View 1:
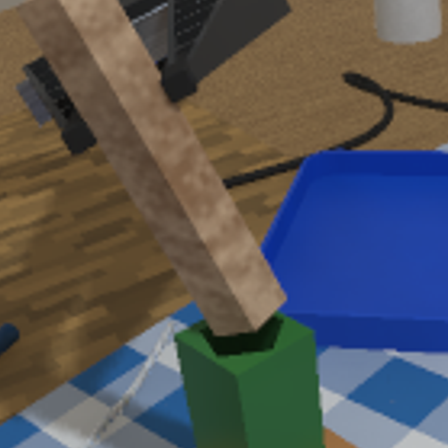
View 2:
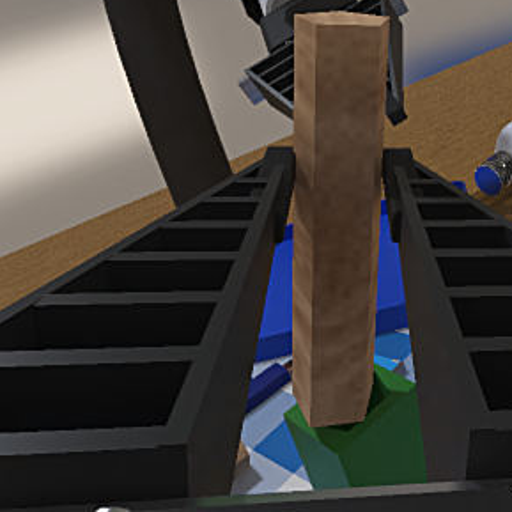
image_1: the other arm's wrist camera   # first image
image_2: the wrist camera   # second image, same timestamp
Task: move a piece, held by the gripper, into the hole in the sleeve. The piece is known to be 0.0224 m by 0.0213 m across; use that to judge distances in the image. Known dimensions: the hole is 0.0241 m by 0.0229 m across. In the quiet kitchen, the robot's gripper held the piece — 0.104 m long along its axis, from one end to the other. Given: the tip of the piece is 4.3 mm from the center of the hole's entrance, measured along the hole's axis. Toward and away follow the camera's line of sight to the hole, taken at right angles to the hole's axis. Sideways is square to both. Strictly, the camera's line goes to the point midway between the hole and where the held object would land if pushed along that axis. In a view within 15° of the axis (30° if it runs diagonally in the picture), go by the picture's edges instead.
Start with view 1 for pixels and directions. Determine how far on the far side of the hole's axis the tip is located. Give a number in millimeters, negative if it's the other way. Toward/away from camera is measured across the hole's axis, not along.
3

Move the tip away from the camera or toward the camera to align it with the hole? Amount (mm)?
Toward, 3 mm

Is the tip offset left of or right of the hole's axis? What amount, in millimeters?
Right, 3 mm

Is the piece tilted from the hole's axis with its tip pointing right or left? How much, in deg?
Right, 20 degrees

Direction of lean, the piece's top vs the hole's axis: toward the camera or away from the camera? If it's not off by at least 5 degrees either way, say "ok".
Away
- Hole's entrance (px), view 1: [242, 332]
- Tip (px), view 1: [250, 312]
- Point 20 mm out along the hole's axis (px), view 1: [233, 271]
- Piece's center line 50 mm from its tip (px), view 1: [162, 162]
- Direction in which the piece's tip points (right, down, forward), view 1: [0.47, 0.76, 0.45]
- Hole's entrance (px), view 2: [348, 399]
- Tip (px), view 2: [334, 397]
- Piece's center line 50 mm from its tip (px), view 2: [338, 231]
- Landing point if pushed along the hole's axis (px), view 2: [339, 410]
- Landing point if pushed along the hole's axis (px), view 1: [251, 325]
